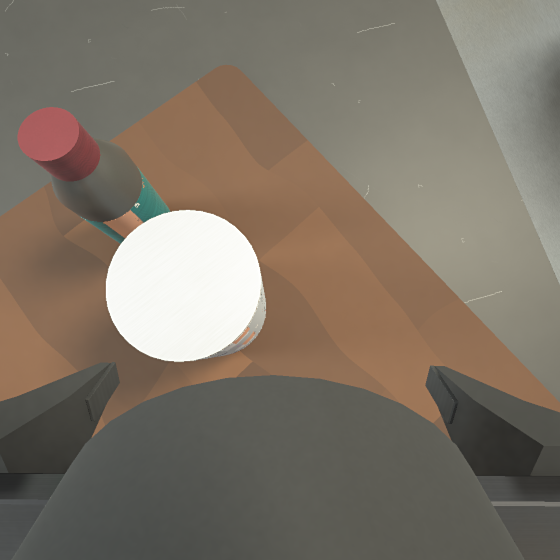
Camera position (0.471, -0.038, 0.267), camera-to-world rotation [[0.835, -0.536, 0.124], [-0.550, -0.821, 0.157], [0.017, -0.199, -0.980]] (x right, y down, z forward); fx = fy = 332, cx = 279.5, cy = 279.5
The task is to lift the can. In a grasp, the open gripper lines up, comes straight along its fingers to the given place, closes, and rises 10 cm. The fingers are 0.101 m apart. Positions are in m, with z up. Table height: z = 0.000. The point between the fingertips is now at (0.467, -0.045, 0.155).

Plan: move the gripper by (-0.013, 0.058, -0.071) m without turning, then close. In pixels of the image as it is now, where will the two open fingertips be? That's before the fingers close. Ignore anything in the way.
(106, 286) and (288, 288)

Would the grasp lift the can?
Yes.

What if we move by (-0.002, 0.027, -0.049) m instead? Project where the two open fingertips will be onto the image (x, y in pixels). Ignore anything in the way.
(135, 318) and (343, 321)

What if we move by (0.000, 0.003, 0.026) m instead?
(65, 370) and (466, 374)

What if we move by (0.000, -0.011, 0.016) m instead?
(108, 410) and (477, 413)

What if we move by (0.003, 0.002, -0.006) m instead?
(130, 359) and (422, 362)

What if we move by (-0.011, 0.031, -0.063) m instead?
(125, 323) and (319, 325)

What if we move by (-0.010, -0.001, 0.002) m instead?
(86, 392) and (407, 395)

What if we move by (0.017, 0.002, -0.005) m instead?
(166, 337) and (455, 340)

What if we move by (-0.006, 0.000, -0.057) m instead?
(160, 371) and (365, 373)
